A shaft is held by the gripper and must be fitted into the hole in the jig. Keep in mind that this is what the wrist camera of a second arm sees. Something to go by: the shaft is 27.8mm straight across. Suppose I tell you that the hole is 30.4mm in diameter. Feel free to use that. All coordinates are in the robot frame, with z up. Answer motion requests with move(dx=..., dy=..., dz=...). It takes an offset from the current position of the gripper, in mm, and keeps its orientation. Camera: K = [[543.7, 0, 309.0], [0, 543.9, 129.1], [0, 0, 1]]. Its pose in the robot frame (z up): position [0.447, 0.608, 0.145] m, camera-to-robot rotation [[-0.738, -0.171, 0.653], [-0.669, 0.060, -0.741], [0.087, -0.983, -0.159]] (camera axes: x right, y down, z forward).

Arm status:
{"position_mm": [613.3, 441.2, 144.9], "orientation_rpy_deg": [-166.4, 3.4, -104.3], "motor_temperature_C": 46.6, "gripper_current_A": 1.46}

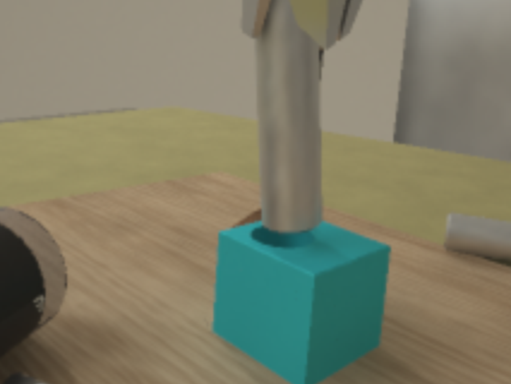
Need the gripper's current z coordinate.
144.9 mm

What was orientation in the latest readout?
[-166.4, 3.4, -104.3]
